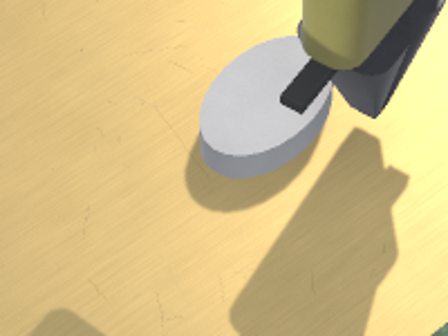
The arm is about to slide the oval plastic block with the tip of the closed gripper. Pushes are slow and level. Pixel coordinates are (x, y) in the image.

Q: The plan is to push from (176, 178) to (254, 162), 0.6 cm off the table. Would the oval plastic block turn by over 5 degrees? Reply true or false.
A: true
